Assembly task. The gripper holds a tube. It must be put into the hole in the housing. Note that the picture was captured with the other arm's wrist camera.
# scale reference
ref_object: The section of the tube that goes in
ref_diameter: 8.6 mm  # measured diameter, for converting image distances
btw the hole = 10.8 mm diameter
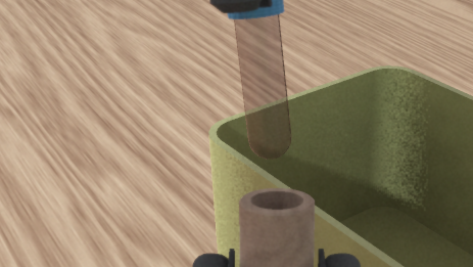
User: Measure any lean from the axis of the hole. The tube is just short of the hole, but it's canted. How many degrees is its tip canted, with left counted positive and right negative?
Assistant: -6°

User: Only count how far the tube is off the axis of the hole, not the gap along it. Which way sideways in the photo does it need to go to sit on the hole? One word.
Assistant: right

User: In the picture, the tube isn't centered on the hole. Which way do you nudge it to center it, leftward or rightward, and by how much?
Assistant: Rightward, 1 mm

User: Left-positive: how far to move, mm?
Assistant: -1 mm

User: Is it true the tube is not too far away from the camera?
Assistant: No
